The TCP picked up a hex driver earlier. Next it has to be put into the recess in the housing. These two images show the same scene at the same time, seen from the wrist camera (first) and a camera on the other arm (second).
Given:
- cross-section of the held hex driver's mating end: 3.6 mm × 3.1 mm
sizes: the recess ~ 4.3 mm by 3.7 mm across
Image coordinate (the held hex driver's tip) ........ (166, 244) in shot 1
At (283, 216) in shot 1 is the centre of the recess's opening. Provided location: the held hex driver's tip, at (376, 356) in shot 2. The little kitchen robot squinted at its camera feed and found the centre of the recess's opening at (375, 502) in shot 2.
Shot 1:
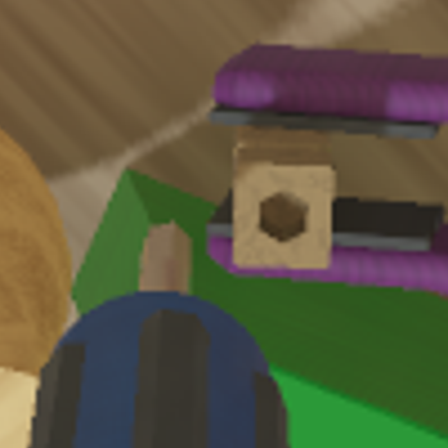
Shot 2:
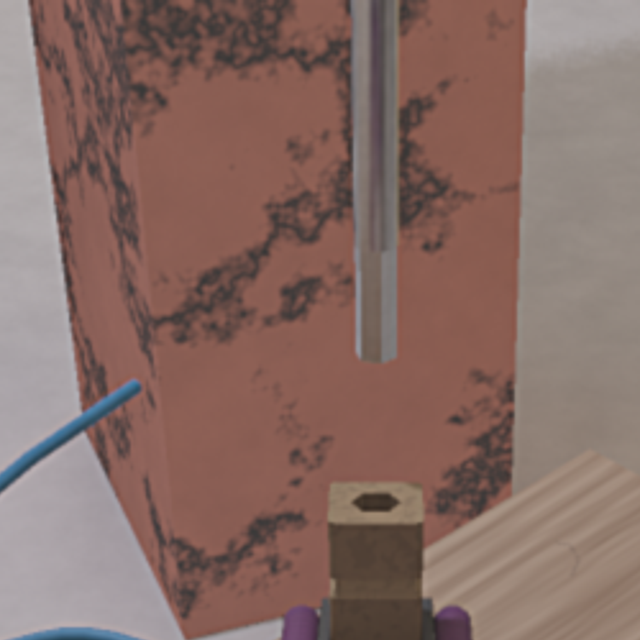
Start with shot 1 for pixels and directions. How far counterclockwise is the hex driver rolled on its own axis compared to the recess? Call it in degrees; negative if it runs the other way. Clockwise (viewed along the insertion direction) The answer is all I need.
-15.6
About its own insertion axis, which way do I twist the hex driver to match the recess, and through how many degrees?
Counterclockwise, through 15.6 degrees.
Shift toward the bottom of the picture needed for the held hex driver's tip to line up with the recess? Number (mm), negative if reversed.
+0.4
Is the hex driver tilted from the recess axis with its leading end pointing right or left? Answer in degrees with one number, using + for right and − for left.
0.0
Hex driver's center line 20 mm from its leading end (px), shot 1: (162, 321)
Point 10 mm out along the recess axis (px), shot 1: (285, 251)
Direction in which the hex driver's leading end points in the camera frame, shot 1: [-0.01, -0.41, 0.91]
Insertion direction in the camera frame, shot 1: [-0.01, -0.41, 0.91]
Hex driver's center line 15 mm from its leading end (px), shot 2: (375, 185)
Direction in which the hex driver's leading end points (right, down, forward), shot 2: [0.00, 0.85, 0.53]
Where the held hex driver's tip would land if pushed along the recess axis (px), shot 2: (377, 456)
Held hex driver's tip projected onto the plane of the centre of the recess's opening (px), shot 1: (168, 212)
